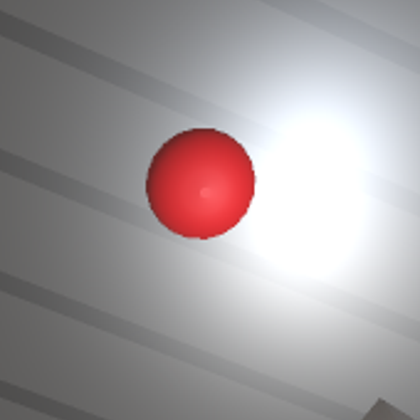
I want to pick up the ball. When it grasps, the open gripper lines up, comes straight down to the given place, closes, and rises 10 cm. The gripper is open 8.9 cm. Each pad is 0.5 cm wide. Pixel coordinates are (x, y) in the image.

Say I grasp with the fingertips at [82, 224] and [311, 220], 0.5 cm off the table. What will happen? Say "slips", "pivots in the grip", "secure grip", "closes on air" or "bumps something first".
slips
